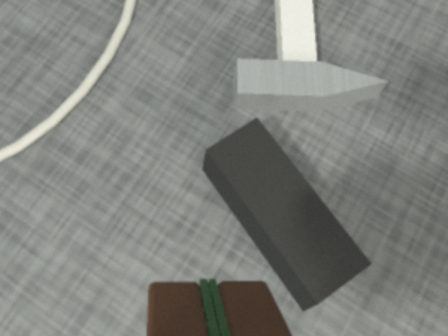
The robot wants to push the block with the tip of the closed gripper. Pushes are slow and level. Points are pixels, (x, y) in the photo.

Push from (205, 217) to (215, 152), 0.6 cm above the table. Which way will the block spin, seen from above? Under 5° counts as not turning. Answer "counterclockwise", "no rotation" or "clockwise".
clockwise
